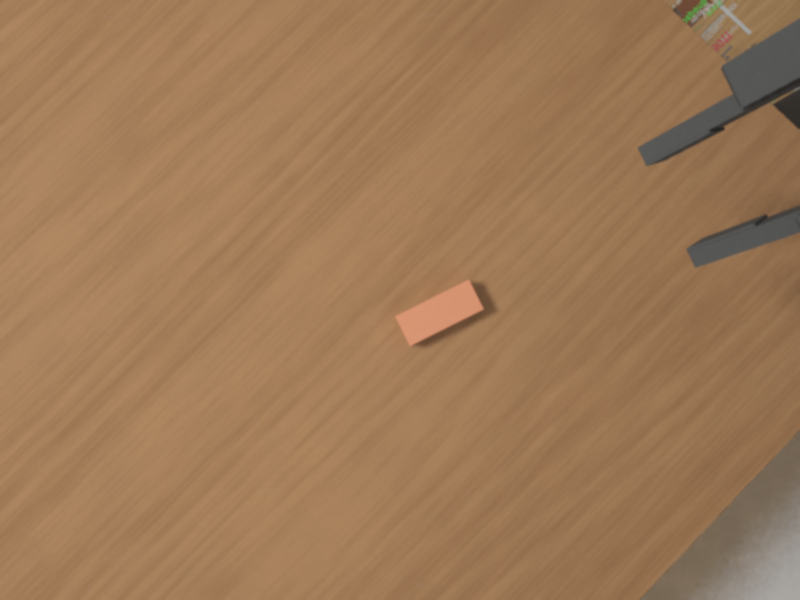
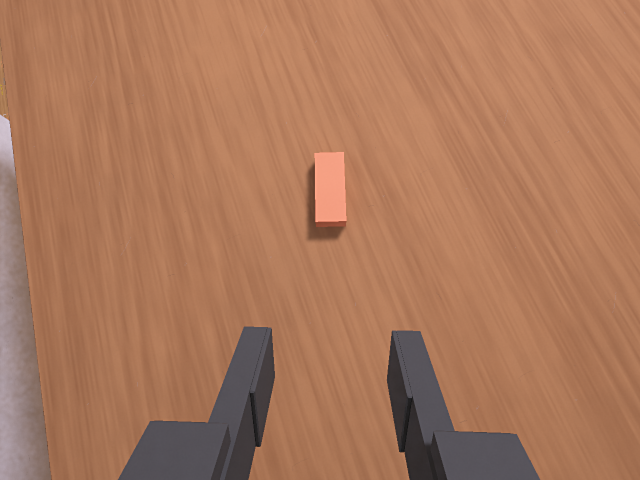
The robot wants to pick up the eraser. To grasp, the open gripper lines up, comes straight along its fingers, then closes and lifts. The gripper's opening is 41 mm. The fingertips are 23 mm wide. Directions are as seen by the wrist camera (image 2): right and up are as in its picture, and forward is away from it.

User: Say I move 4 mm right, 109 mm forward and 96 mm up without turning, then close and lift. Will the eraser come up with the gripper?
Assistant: No.

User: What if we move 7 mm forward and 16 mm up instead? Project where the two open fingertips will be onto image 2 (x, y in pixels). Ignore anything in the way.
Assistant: (276, 303) and (385, 305)

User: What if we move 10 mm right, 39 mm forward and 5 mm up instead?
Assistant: (305, 314) and (393, 316)

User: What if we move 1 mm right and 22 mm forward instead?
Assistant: (281, 335) and (379, 338)

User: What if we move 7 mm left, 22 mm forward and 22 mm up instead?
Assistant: (263, 282) and (360, 284)

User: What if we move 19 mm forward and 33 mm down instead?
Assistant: (279, 417) and (379, 421)

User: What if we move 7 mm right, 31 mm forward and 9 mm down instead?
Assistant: (297, 349) and (390, 352)

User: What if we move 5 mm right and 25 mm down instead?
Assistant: (286, 421) and (402, 425)
